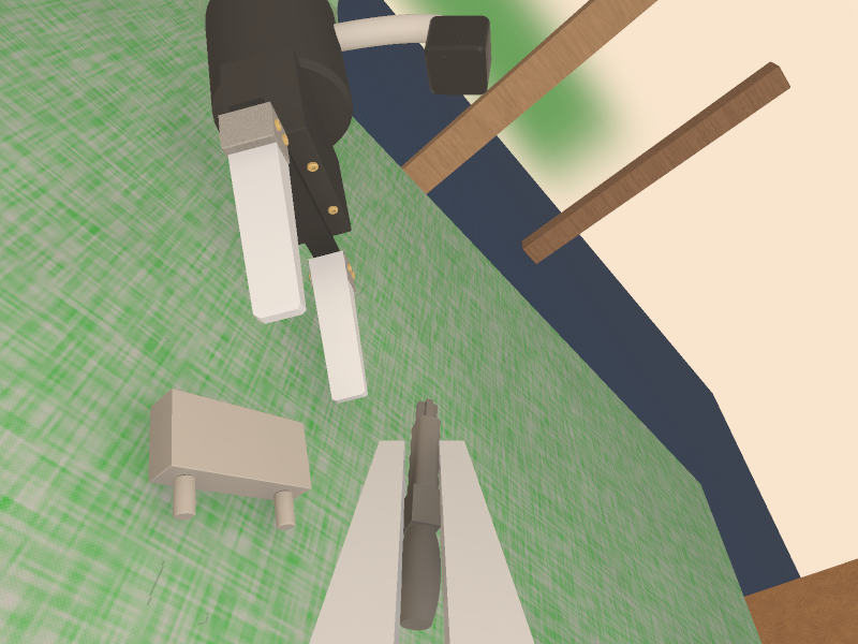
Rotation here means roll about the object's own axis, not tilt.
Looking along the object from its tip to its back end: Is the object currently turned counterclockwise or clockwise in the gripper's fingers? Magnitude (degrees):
Counterclockwise, 17.9°
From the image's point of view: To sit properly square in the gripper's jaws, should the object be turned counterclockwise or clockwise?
Counterclockwise
